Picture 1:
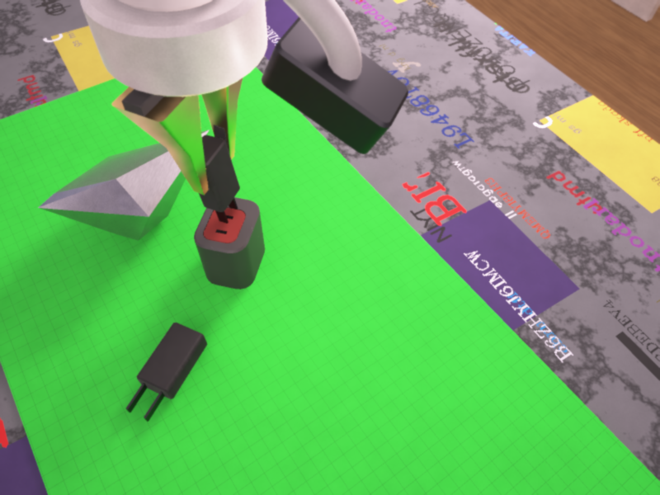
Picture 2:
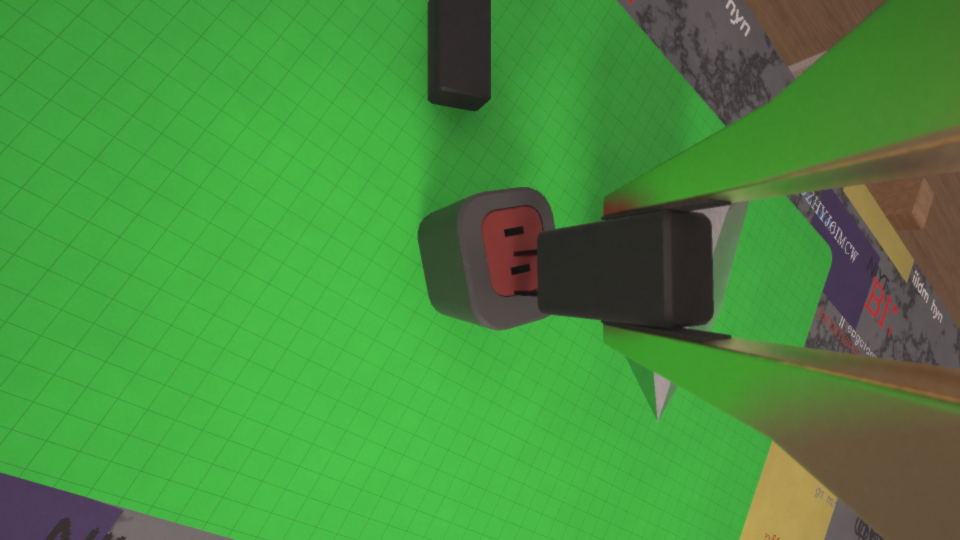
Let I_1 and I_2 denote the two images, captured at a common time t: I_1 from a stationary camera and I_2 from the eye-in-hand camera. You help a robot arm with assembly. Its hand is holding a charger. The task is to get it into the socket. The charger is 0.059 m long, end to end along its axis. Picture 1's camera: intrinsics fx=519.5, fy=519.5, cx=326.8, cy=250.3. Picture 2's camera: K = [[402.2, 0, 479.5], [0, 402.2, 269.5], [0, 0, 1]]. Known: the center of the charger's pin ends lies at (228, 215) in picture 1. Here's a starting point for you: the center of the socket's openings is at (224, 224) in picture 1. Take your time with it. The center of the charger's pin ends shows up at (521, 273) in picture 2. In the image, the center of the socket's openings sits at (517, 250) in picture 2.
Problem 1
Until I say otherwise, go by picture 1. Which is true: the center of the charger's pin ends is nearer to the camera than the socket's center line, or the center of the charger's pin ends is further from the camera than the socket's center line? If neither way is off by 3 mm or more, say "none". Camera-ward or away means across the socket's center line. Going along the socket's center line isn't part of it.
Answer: further

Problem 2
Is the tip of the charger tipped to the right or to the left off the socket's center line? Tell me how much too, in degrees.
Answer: right, 5 degrees

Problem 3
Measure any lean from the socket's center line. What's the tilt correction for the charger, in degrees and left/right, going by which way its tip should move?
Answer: 5° left

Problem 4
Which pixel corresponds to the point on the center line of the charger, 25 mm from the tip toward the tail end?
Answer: (219, 189)

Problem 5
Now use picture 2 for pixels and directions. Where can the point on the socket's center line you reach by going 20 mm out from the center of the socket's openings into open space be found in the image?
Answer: (552, 247)

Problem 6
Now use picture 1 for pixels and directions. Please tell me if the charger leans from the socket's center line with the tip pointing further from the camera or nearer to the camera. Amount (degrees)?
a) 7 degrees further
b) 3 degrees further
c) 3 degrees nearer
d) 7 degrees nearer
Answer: c

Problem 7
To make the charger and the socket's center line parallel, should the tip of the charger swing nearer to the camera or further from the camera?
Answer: further

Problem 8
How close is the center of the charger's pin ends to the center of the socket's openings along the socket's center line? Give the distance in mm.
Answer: 1 mm

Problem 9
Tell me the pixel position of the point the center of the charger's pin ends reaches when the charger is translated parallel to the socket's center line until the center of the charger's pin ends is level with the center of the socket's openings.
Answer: (229, 215)

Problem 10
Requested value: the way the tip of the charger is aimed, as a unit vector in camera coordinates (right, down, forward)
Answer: [0.08, 0.58, 0.81]

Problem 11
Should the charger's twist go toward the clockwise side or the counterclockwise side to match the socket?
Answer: counterclockwise

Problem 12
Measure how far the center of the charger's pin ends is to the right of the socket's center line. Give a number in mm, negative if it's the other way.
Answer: 4

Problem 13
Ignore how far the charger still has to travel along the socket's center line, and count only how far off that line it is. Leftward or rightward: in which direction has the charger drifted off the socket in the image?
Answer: Rightward

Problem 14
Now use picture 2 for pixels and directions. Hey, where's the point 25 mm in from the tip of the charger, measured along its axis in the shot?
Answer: (574, 271)

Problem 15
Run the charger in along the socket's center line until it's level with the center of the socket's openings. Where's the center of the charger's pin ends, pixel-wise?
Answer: (520, 273)

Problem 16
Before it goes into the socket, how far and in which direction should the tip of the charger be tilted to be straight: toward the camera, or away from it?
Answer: 6° away from the camera

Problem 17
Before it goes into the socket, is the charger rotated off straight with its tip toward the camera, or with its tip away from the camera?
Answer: It's rotated with its tip toward the camera.

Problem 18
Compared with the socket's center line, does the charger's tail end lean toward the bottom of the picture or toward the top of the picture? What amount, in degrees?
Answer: up, 1 degree
